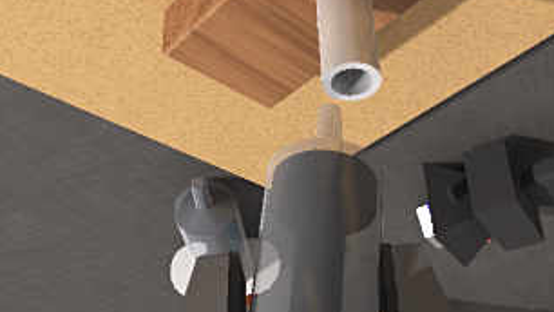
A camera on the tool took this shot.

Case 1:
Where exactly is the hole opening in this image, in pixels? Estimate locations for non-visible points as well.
(351, 82)
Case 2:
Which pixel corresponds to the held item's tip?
(330, 110)
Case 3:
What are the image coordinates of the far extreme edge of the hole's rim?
(352, 95)
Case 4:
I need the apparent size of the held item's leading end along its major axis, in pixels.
22
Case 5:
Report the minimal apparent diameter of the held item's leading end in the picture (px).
15
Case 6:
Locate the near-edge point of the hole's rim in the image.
(350, 68)
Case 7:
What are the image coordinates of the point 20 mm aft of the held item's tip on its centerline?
(324, 190)
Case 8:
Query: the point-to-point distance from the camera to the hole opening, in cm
14.4 cm
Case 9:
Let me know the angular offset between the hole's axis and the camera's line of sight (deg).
51.0
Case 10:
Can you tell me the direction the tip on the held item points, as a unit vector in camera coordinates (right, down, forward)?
[0.05, -0.82, 0.57]
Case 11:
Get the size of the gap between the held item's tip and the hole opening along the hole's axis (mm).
0
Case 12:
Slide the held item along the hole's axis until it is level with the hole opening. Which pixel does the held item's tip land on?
(330, 108)
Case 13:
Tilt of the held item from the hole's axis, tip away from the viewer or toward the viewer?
away
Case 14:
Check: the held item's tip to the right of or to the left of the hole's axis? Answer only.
left
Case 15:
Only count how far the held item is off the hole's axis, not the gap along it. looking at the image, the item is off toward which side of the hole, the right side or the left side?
the left side
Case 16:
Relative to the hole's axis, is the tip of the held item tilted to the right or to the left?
right
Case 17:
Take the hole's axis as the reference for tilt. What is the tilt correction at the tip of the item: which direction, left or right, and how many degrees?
Left, 6.2°
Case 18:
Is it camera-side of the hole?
No.
